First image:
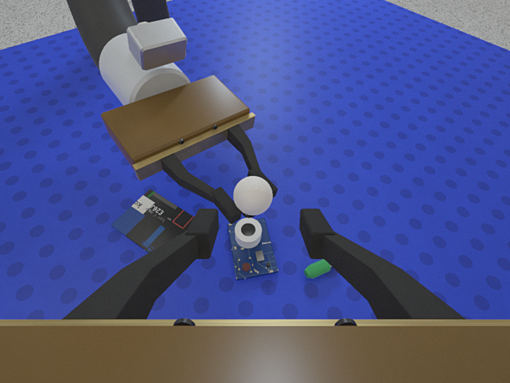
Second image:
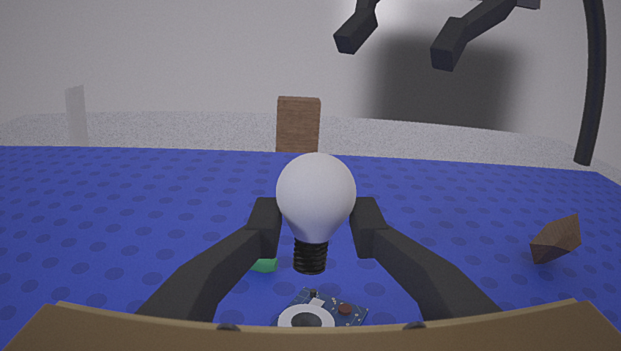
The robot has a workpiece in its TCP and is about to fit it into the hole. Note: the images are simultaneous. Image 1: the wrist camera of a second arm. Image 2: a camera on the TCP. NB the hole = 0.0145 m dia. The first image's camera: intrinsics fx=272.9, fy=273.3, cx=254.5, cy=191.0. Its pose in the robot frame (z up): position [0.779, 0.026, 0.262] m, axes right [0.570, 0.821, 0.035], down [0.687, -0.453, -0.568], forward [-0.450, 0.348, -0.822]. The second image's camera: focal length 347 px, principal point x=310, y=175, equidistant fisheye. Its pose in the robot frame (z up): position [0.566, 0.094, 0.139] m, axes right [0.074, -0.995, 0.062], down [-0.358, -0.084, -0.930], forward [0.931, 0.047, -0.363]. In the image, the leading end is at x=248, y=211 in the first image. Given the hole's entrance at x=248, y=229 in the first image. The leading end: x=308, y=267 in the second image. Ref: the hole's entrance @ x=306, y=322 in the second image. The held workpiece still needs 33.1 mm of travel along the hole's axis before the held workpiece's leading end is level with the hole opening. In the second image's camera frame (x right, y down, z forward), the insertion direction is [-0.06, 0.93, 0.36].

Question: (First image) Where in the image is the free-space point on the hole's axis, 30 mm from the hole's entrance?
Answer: x=248, y=214
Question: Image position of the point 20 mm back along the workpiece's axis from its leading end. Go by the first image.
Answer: x=251, y=201
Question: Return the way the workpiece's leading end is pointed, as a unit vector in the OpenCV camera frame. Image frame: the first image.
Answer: [-0.12, 0.44, 0.89]
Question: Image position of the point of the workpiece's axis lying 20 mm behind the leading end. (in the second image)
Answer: x=313, y=221
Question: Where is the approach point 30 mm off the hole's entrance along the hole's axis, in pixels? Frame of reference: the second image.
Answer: x=310, y=272
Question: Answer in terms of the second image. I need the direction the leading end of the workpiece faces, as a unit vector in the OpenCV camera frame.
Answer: [-0.09, 0.98, 0.20]
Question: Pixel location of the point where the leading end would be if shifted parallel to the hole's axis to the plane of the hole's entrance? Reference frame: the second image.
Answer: x=304, y=324
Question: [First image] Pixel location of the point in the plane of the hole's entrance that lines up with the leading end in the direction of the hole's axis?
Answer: x=248, y=228
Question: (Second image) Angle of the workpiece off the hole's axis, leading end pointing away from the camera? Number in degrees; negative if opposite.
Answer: -10
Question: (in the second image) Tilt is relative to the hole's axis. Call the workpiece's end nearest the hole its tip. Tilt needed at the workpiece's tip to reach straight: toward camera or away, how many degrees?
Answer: Away, 10°
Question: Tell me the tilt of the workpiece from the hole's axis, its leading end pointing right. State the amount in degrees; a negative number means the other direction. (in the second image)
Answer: -1
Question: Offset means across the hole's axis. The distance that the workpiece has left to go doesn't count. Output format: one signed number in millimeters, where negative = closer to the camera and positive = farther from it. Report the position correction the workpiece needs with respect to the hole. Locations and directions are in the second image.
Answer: 1.0
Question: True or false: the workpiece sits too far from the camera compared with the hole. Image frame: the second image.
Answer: False
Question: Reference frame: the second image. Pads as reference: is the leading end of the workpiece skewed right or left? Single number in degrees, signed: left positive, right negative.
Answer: 5
